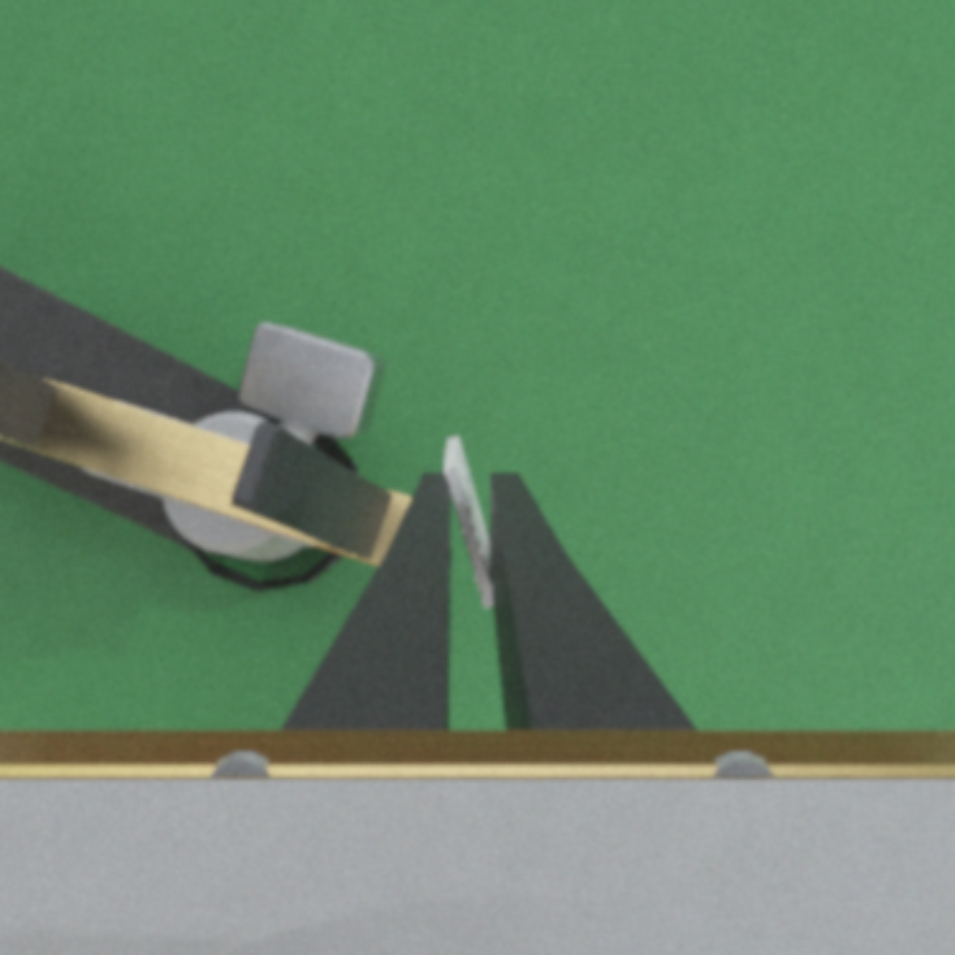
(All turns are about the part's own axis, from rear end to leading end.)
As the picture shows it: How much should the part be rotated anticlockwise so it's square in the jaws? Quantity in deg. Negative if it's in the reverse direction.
-16
